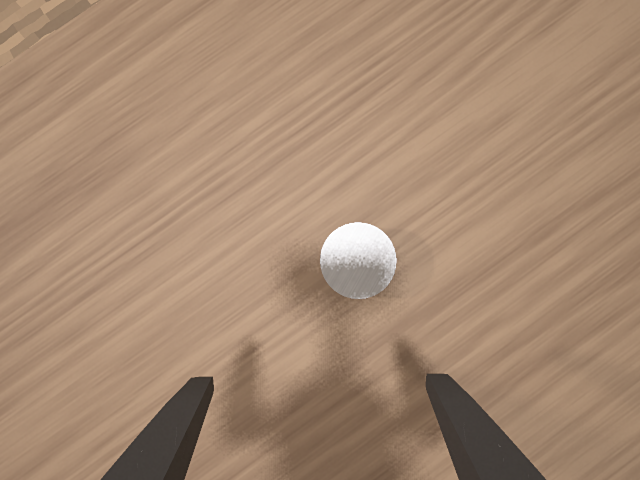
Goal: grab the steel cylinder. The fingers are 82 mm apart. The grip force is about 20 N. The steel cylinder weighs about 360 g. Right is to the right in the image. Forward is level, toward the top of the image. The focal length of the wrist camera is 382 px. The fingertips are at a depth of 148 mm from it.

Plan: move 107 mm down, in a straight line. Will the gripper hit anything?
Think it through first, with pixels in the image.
Path of the gripper's tip: (319, 381) to (319, 329)
Height above the table: 100 mm to -8 mm
After 100 mm, a finger hits the table at (256, 336).
Answer: Yes.

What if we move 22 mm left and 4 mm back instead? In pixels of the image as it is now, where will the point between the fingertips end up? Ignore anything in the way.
(262, 391)

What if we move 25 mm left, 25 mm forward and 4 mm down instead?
(256, 314)

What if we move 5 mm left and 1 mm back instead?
(307, 383)

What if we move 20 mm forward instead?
(319, 328)

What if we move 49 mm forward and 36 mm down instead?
(319, 254)

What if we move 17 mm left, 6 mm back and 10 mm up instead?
(273, 406)

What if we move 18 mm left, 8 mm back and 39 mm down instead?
(282, 372)

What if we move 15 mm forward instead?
(319, 343)
